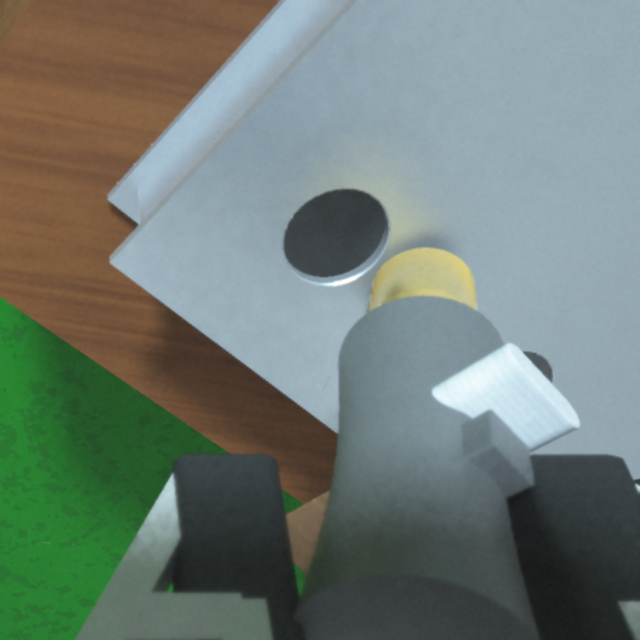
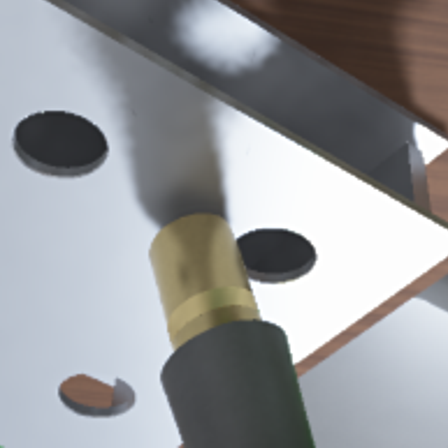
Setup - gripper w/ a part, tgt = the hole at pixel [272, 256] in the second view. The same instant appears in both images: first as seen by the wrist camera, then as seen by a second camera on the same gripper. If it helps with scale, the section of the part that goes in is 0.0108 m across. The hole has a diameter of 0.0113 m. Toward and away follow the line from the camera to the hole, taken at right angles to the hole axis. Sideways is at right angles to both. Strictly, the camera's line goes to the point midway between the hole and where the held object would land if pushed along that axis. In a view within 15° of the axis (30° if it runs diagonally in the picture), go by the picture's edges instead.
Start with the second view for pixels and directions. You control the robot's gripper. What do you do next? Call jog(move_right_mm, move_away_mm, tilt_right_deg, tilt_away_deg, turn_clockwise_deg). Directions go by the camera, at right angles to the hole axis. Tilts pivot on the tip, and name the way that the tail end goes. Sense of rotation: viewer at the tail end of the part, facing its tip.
jog(10.6, 4.6, -19, -2, 0)
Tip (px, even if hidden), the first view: [421, 291]
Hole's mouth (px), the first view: [336, 238]
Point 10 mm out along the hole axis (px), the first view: [358, 285]
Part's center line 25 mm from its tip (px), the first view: [417, 413]
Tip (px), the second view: [190, 240]
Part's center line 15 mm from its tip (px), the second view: [221, 347]
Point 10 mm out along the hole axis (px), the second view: [270, 325]
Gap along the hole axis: 1.8 mm
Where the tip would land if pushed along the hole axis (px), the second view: [191, 228]
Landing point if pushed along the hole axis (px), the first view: [416, 282]
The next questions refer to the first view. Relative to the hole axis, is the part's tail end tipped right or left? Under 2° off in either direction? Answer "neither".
Left
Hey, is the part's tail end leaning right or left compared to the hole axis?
Left
